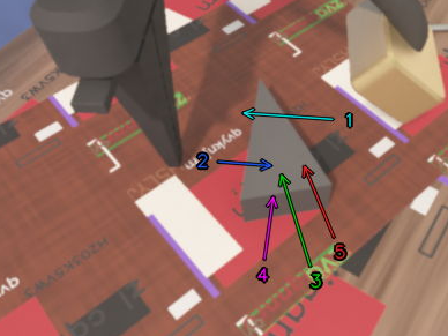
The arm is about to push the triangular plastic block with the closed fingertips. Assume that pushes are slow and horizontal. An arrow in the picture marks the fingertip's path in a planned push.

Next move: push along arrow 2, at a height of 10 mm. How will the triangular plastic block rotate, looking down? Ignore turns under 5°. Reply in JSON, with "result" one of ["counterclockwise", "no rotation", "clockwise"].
{"result": "no rotation"}
